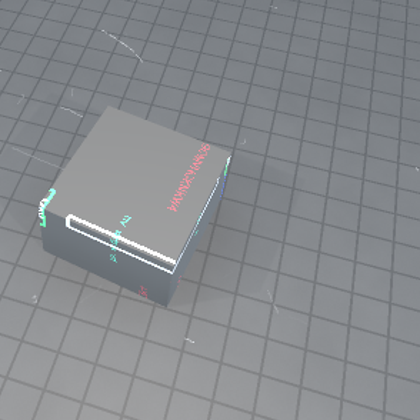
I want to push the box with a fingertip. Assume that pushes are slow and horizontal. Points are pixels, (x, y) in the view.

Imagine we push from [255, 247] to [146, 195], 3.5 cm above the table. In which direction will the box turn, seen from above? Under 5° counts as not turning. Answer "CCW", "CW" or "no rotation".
no rotation

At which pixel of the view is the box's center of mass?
[136, 202]
